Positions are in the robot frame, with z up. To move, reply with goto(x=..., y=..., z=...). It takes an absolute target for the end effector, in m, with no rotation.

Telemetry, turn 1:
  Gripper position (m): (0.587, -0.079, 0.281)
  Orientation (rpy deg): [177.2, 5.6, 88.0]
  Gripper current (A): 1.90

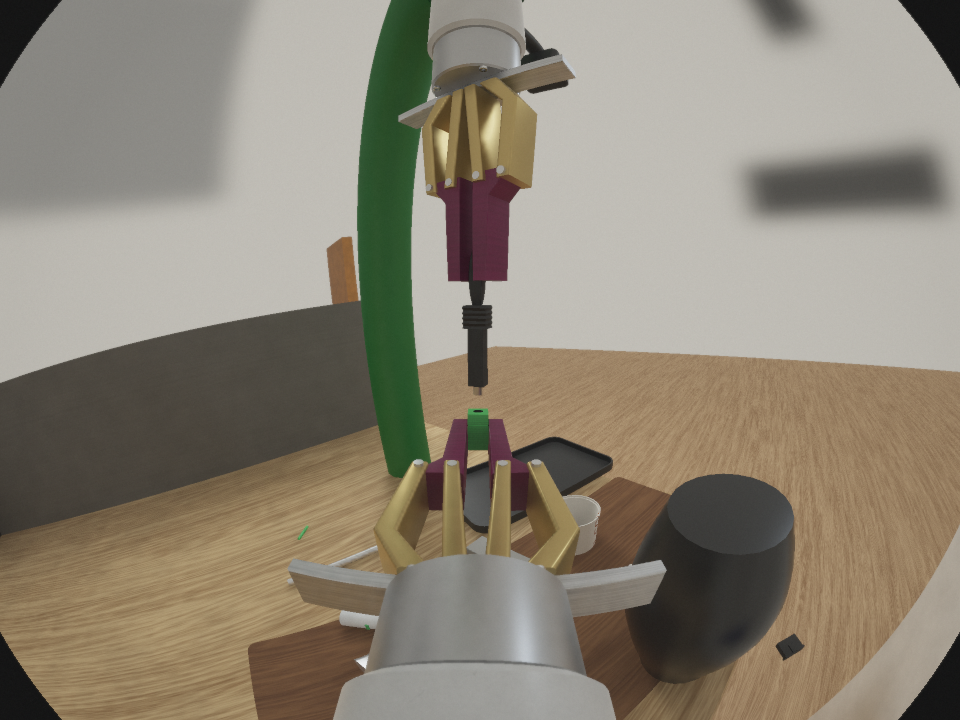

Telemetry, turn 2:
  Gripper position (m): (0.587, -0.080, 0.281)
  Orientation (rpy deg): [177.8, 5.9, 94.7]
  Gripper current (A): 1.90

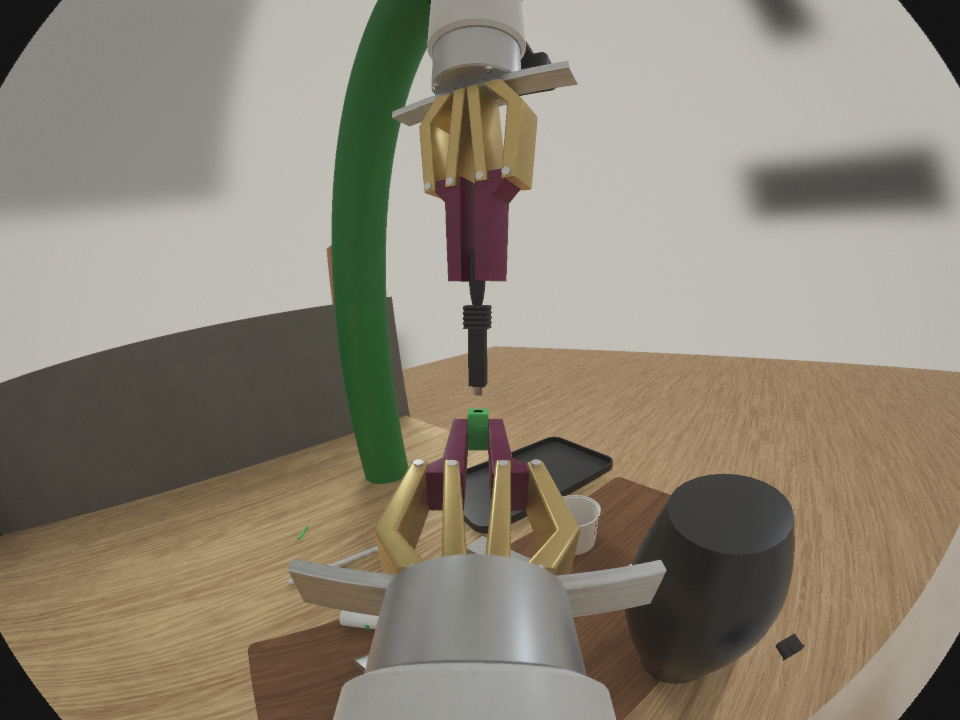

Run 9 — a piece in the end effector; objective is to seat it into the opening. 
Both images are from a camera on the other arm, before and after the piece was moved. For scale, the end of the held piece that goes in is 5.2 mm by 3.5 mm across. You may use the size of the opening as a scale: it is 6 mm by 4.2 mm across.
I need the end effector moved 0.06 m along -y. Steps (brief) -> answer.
Now at (0.587, -0.080, 0.281)
Move by (0.000, -0.060, 0.000)
x: 0.587 + 0.000 = 0.587
y: -0.080 - 0.060 = -0.140
z: 0.281 + 0.000 = 0.281
So: goto(x=0.587, y=-0.140, z=0.281)
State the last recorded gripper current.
1.90 A
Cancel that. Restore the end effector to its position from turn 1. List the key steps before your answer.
Now at (0.587, -0.080, 0.281)
Move by (0.000, 0.001, 0.000)
x: 0.587 + 0.000 = 0.587
y: -0.080 + 0.001 = -0.079
z: 0.281 + 0.000 = 0.281
So: goto(x=0.587, y=-0.079, z=0.281)
